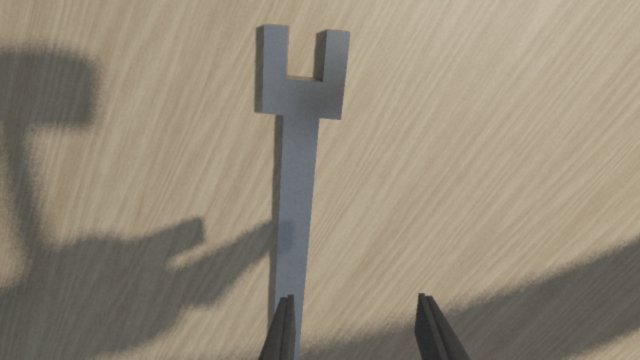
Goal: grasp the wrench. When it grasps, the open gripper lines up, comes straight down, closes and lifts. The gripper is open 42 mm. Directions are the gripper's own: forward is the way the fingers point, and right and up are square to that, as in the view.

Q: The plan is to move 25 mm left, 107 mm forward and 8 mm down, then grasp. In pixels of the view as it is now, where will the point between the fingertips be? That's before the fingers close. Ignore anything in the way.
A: (299, 194)

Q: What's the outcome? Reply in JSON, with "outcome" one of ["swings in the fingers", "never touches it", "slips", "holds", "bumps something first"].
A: {"outcome": "holds"}

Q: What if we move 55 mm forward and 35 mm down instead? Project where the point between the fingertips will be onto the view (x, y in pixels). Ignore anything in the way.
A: (345, 286)

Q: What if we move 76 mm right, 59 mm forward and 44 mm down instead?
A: (487, 293)

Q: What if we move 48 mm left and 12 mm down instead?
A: (222, 338)

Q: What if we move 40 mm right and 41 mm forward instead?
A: (438, 244)

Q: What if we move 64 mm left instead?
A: (171, 314)

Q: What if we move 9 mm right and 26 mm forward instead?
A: (373, 266)

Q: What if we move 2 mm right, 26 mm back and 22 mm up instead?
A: (371, 319)
